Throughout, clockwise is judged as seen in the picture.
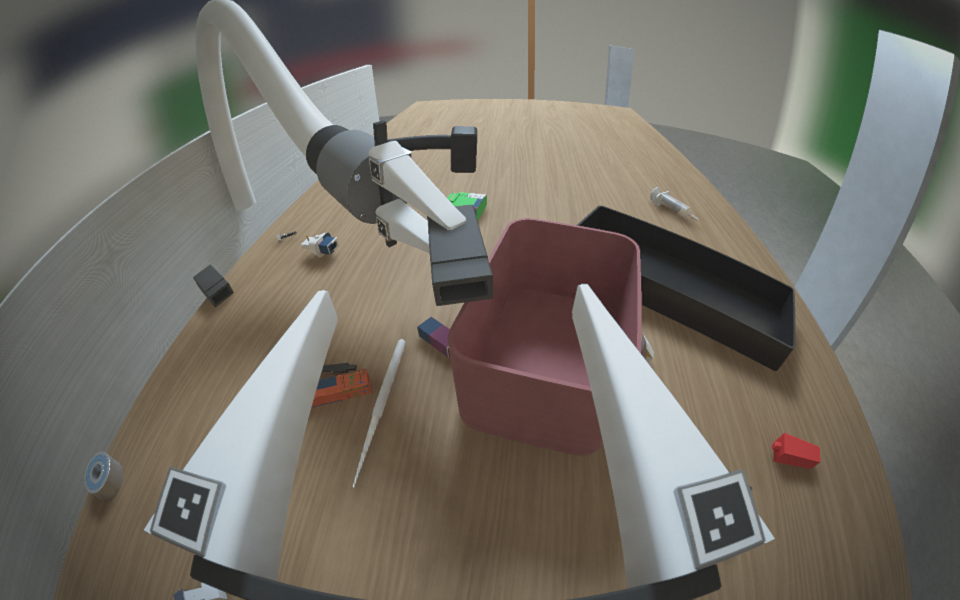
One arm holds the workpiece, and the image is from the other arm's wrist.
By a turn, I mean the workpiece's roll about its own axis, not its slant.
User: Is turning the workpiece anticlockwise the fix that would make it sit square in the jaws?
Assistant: no
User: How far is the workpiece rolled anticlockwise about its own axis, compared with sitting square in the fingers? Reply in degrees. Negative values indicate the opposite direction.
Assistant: 6
